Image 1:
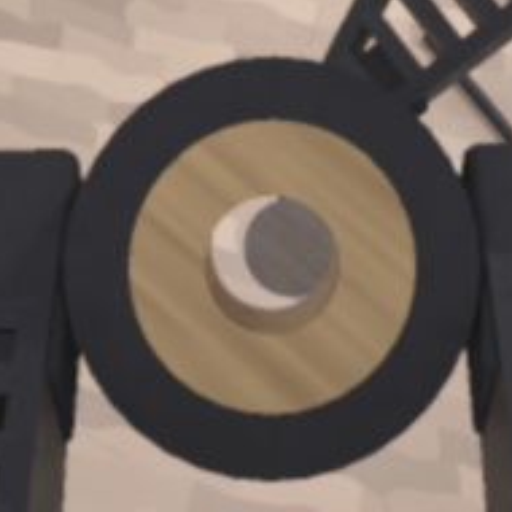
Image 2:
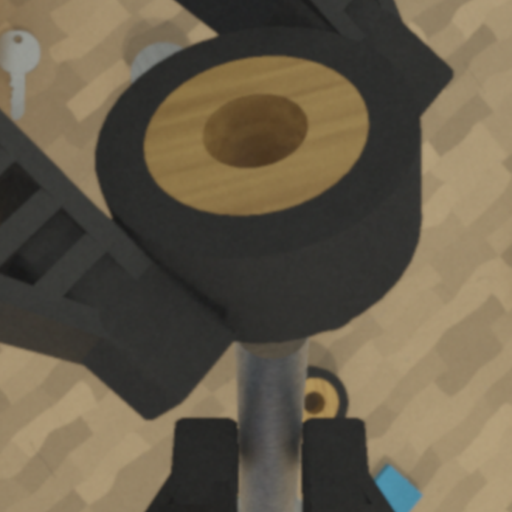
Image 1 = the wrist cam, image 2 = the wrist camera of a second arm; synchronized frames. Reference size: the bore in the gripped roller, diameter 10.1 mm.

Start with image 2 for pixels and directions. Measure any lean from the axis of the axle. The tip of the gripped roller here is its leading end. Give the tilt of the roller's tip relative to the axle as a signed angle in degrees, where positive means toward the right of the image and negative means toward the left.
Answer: +8°

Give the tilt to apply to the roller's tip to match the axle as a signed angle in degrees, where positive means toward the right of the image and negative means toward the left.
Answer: -8°

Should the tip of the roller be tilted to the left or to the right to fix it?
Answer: The tip should be tilted to the left.
